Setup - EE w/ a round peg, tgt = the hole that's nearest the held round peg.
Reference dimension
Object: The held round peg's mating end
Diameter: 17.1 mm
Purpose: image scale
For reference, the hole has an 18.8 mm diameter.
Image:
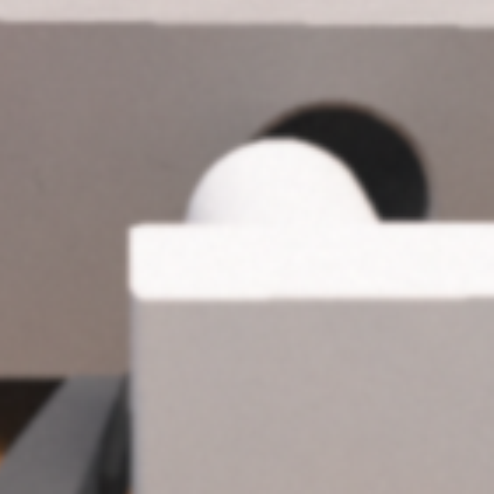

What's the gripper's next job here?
Tilt the round peg's back end 4.9° to the left and 4.1° toward the bottom of the picture, pivoting on its tip. Move the round peg 5.1 mm to the right. Then push it straight in.
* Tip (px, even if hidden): (277, 230)
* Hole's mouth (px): (332, 203)
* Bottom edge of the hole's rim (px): (331, 297)
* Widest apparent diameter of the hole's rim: 195 px
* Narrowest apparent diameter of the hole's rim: 188 px
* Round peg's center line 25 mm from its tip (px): (293, 281)
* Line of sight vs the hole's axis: 13.3°
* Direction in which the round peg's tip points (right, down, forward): [-0.02, -0.17, 0.99]

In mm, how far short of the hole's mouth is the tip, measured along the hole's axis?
Hard to tell from nearly end-on: probably 0 to 27 mm. A look from the side would help.
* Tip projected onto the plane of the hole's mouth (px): (280, 207)
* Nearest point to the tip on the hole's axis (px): (331, 226)
